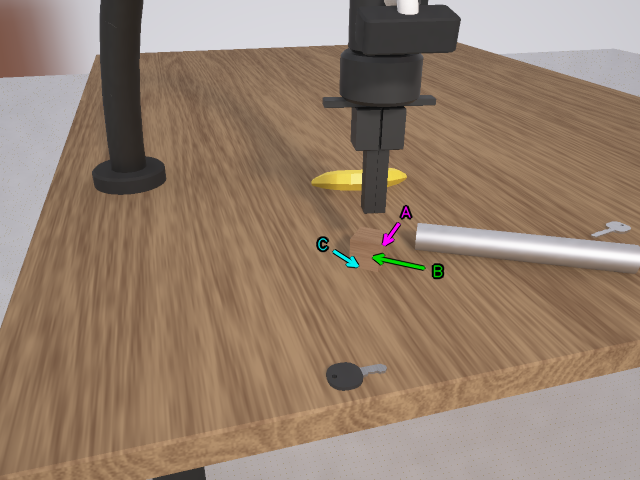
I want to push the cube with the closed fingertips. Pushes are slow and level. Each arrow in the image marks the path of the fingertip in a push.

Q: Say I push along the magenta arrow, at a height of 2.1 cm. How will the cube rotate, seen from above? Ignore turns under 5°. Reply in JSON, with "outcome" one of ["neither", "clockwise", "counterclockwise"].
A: {"outcome": "clockwise"}
